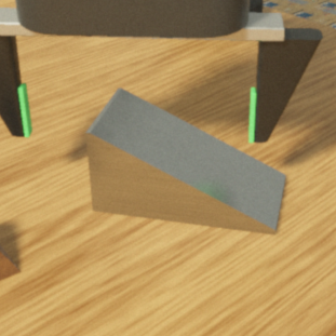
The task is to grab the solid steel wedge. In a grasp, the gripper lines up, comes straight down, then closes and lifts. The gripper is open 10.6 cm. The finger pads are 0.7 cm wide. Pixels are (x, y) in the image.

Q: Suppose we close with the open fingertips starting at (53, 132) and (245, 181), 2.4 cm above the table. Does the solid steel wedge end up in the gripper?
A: No.
